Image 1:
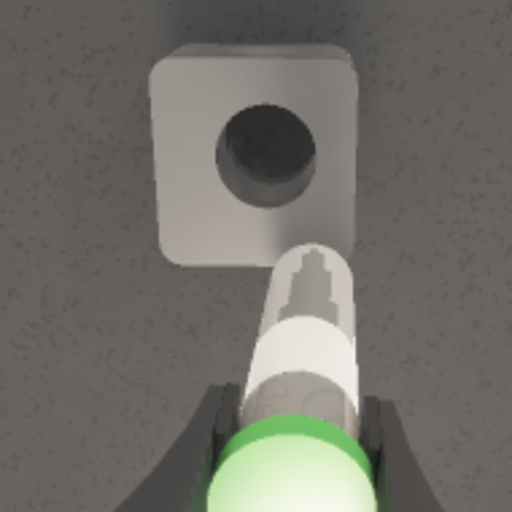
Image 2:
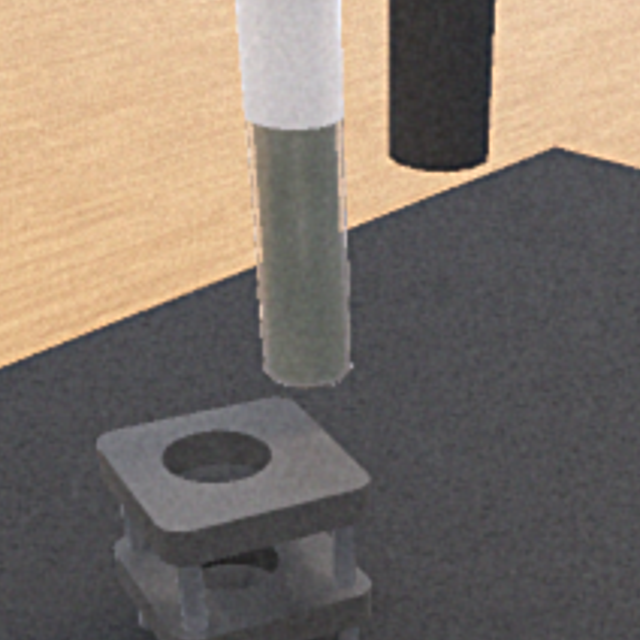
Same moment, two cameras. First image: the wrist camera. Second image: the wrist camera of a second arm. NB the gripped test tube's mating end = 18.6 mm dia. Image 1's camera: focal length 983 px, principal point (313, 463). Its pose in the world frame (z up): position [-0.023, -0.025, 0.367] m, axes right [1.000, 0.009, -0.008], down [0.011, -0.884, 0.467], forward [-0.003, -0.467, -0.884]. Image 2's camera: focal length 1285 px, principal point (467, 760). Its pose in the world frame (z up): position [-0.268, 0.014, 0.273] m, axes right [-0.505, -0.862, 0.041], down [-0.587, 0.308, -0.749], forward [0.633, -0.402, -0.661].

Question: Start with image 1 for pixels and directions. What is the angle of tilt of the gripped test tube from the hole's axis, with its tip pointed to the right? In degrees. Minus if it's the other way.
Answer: 1
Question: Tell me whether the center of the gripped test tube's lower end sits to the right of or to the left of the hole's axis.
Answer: right
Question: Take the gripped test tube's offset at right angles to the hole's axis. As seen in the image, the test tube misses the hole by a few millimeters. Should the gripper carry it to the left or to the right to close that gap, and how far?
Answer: To the left, 10 mm
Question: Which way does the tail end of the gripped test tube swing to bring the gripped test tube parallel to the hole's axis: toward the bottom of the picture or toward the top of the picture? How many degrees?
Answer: down, 1°
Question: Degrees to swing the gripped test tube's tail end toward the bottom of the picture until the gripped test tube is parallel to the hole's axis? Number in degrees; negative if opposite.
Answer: 1
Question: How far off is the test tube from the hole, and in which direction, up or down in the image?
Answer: 26 mm down
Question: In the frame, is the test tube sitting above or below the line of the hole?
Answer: Below
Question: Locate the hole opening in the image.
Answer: (266, 157)
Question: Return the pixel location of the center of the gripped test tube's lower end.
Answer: (311, 283)
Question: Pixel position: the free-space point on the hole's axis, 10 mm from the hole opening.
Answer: (263, 166)
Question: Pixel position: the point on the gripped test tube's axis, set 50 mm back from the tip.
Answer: (304, 362)
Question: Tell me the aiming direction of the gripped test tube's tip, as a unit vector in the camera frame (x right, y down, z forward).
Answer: [0.02, -0.45, 0.89]
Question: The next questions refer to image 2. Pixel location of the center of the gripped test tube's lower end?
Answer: (308, 371)
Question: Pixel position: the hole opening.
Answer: (217, 456)
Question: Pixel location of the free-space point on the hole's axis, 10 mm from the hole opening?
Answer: (212, 411)
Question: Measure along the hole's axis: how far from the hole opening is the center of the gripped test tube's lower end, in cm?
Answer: 0.9 cm
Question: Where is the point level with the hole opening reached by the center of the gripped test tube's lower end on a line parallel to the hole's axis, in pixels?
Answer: (309, 410)
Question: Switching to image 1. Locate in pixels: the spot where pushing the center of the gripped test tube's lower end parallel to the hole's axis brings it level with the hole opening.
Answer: (312, 271)
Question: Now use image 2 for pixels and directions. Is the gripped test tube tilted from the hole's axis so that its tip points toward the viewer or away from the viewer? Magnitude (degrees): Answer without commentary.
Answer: away, 1°
